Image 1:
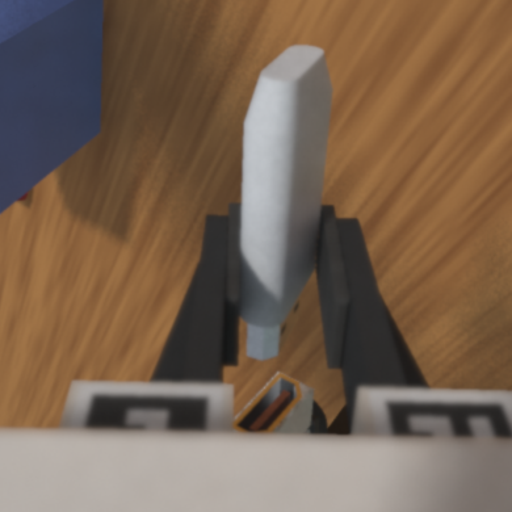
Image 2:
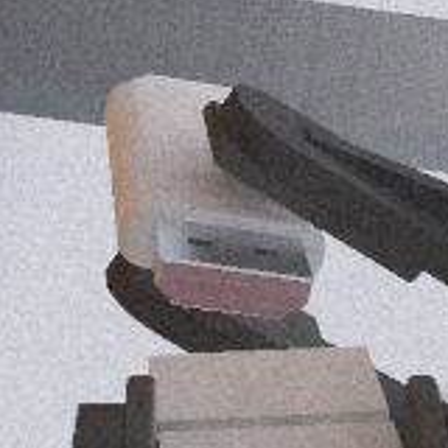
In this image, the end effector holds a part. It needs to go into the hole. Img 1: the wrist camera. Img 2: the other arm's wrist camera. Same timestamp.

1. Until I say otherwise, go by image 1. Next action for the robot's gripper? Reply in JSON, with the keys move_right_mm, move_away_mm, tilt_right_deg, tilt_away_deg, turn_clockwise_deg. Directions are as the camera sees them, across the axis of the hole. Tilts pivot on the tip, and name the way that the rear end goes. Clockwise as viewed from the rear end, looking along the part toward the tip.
{"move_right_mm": -0.1, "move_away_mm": -0.1, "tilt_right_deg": 0, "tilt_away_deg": 0, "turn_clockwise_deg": 12}
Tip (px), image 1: [275, 334]
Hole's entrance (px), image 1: [270, 406]
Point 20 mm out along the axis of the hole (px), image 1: [275, 320]
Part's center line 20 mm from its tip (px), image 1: [282, 233]
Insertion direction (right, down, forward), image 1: [-0.02, 0.83, 0.55]
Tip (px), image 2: [232, 291]
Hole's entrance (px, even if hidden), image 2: [256, 390]
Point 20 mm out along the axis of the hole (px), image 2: [230, 275]
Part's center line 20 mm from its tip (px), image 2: [211, 198]
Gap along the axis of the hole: 17 mm
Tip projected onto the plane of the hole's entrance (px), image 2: [254, 390]
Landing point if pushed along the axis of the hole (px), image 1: [271, 406]
